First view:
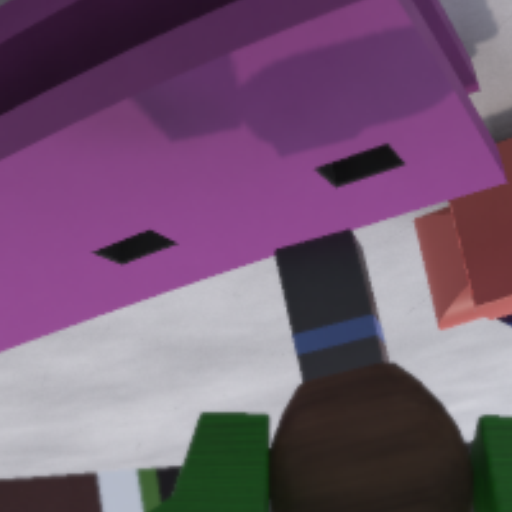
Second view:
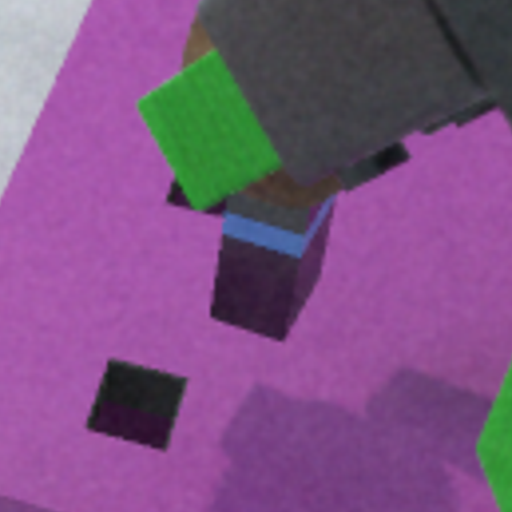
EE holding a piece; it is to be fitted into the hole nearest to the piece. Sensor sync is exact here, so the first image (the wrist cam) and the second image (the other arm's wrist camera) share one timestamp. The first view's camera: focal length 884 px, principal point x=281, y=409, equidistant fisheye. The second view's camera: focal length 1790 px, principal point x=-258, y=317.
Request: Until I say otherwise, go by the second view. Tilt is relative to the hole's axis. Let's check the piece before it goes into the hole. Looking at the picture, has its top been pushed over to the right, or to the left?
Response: Left
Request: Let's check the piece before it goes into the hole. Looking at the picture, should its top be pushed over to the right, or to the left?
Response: Right
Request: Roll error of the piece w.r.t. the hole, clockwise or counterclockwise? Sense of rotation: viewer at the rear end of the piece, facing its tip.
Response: clockwise
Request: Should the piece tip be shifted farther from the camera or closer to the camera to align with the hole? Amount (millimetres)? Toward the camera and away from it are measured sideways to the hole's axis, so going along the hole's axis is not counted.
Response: 4.7 mm closer
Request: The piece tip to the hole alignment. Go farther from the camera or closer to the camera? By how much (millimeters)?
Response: 4.7 mm closer
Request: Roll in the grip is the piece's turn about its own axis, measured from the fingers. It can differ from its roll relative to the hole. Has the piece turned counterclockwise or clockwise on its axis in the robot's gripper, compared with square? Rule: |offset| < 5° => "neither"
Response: counterclockwise
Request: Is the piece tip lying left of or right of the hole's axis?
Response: right
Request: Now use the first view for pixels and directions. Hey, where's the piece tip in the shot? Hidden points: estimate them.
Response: x=318, y=246
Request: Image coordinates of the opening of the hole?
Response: x=360, y=166
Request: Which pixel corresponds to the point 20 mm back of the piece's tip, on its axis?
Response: x=354, y=404
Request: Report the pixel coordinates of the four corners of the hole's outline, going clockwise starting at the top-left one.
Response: x=316, y=168, x=386, y=144, x=403, y=164, x=337, y=186
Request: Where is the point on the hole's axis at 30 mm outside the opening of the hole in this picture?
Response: x=407, y=380
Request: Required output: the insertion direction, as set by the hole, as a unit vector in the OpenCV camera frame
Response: [-0.17, -0.97, 0.18]
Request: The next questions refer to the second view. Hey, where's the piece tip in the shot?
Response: x=264, y=300
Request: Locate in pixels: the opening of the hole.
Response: x=137, y=403
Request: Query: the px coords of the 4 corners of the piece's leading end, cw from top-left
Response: x=247, y=261, x=316, y=283, x=282, y=342, x=211, y=318
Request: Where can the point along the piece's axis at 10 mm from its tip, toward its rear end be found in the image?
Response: x=278, y=220
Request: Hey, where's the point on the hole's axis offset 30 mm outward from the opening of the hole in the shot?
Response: x=188, y=168
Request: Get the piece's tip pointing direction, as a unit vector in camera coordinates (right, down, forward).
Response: [0.07, 0.73, 0.68]
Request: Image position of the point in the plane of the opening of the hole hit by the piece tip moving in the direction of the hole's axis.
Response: x=238, y=393
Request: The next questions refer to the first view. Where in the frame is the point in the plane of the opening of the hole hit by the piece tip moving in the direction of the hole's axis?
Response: x=299, y=154
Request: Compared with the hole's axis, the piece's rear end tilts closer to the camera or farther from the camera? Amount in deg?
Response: 3.4° farther
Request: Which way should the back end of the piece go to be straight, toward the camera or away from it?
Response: Toward the camera, by 3.4°.
